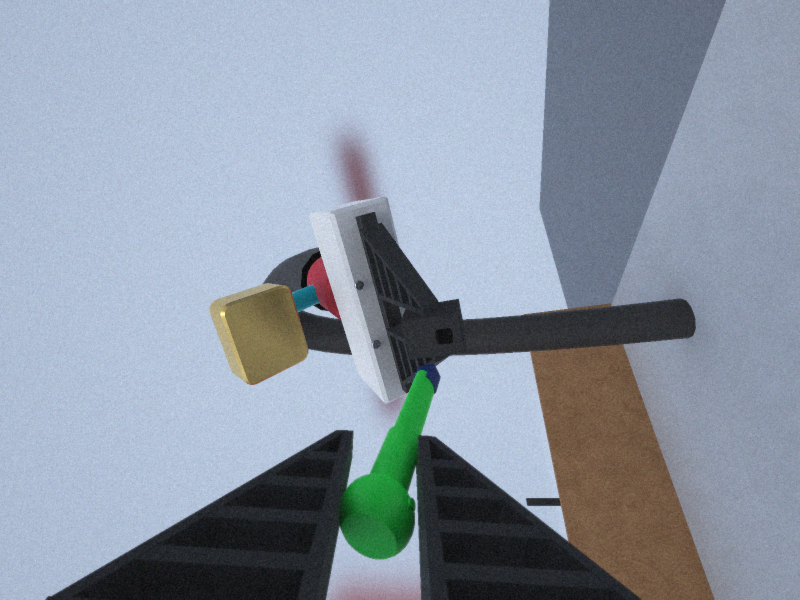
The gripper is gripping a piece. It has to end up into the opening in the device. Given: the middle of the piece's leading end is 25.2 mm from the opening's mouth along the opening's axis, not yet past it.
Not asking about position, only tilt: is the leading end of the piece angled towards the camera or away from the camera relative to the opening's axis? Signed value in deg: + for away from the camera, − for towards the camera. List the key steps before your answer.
If it were straight, the piece would be seen about 32° from end-on
It's seen about 32° from end-on
Its tail end leans 32 - 32 = 0°
Final answer: 0

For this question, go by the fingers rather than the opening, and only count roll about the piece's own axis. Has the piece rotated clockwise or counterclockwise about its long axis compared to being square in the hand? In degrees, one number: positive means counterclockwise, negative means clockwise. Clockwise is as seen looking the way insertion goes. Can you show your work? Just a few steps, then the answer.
Across its leading end, its midline runs from [423, 372] to [436, 368]
Square in the fingers, that would run from [422, 369] to [436, 372]
So it's rolled about 30° counterclockwise
Final answer: 30

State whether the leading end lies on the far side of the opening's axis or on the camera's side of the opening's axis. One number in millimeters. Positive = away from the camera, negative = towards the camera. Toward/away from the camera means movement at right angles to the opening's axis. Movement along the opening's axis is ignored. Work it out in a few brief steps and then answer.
Leading end at [429, 370], opening at [444, 336]
Gap along the axis ≈ 25.2 mm
Pushed straight in, it lands at [434, 337]
Its miss has a component of 2.3 px away from the camera
Scale that way ≈ 2.22 px/mm
Offset = 2.3 / 2.22 = 1.0 mm
Final answer: 1.0

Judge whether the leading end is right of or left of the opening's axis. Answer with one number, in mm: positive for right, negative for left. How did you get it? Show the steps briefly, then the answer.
Leading end at [429, 370], opening at [444, 336]
Gap along the axis ≈ 25.2 mm
Pushed straight in, it lands at [434, 337]
Its miss has a component of 9.3 px left
Scale that way ≈ 2.49 px/mm
Offset = 9.3 / 2.49 = 3.7 mm
Final answer: -3.7

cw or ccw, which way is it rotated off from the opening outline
ccw

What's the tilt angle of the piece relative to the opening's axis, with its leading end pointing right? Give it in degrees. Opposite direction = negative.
6

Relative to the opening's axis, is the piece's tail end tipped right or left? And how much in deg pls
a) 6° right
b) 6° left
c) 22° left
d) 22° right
b
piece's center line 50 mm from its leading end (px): [386, 488]
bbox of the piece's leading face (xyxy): [420, 362, 439, 378]
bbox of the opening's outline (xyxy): [434, 327, 454, 345]
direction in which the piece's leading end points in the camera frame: [0.26, -0.33, 0.91]
